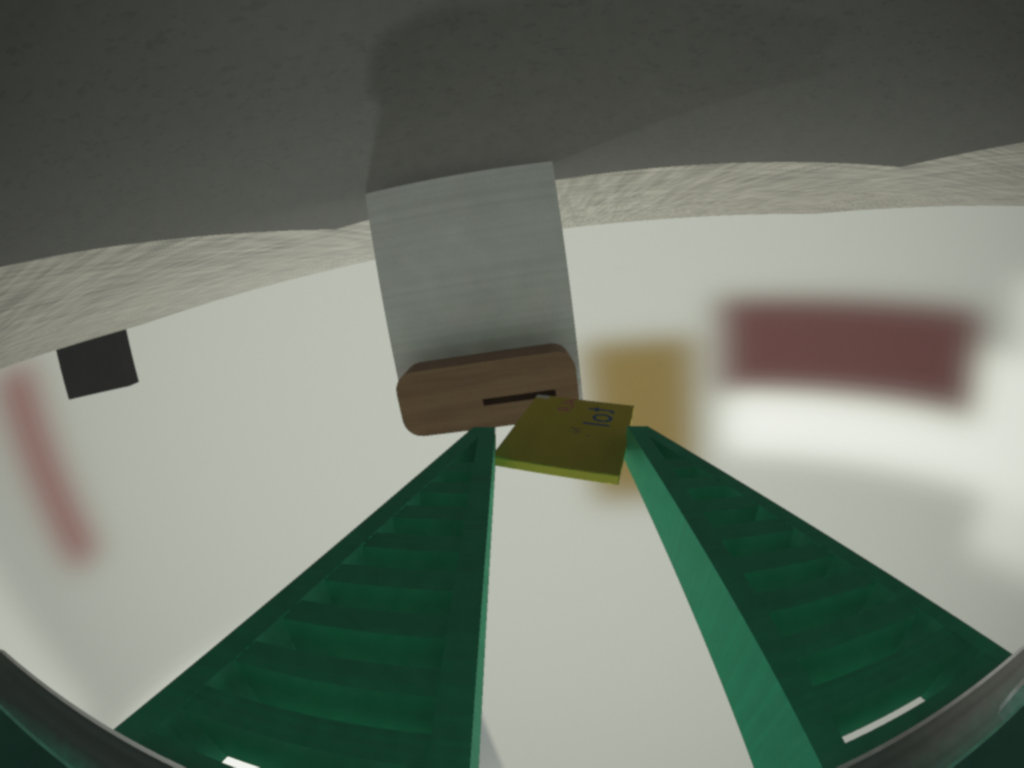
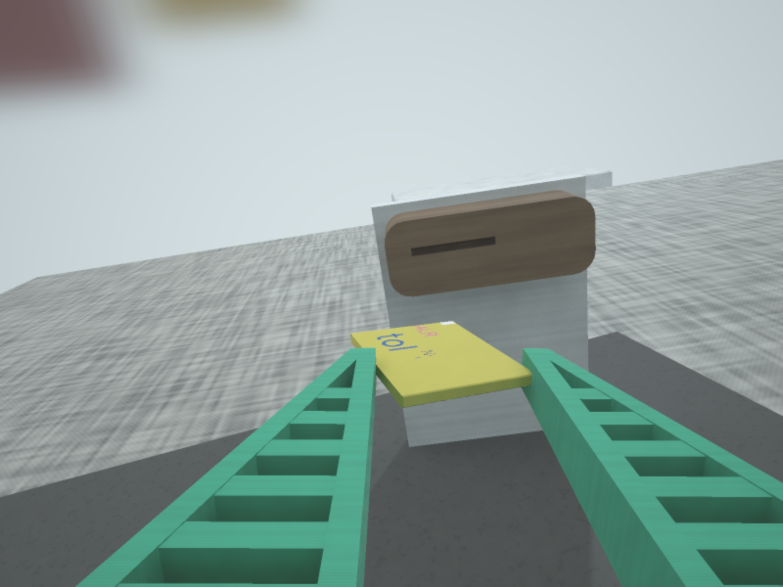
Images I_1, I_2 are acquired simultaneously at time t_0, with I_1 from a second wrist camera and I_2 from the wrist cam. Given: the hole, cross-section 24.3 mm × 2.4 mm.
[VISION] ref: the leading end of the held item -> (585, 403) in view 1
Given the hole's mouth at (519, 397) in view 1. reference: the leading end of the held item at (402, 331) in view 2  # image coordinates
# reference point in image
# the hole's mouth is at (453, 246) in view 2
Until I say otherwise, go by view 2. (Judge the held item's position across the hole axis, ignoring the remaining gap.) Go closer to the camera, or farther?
Closer.

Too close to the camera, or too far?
Too far.

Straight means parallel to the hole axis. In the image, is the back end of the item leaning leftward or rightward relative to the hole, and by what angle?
Rightward, 19.5°

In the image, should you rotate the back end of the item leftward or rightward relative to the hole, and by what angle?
Leftward, 19.5°

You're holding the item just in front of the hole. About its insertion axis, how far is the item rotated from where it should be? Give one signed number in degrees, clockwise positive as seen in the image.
+8.4°

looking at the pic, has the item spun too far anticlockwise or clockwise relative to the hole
clockwise
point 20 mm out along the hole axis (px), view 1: (520, 419)
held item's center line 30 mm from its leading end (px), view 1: (555, 465)
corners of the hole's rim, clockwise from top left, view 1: (482, 399), (555, 389), (556, 396), (483, 406)
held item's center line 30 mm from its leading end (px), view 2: (466, 385)
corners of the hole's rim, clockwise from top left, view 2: (410, 248), (495, 236), (495, 244), (412, 256)
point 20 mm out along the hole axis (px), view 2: (463, 265)
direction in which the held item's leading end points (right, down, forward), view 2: [-0.33, -0.23, 0.92]
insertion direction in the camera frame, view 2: [0.00, -0.33, 0.95]
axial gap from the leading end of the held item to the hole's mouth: 37.2 mm
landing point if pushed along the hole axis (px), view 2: (399, 280)
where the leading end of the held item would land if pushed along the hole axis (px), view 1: (567, 367)
